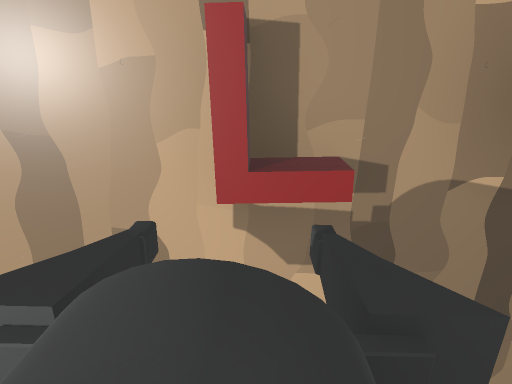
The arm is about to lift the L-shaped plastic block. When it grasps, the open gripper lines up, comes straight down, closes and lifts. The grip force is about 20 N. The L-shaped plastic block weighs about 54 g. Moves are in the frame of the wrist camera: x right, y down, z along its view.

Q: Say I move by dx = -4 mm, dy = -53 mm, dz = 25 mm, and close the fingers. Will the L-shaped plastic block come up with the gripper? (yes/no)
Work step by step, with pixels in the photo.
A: Open fingertips: (165, 127) and (294, 129)
Their height above the table: 6 mm
Way in: clear.
The fingers overlap it by 24 mm from their tips.
Width at the pads: 14 mm
Once gripped, the pads press on it head-on.
Weight: about 54 g
Center of mass: (256, 136), 11 mm horizontally from the middle of where it's gripped
The pads can hold that.
Answer: yes

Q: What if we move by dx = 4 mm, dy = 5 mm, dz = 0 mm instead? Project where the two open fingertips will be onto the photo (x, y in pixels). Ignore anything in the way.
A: (165, 249) and (318, 252)

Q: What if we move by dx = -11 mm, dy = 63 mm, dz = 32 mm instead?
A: (156, 346) and (280, 349)

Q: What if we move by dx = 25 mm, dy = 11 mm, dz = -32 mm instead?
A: (202, 285) and (402, 289)

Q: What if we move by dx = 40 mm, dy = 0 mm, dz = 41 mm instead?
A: (252, 226) and (369, 229)
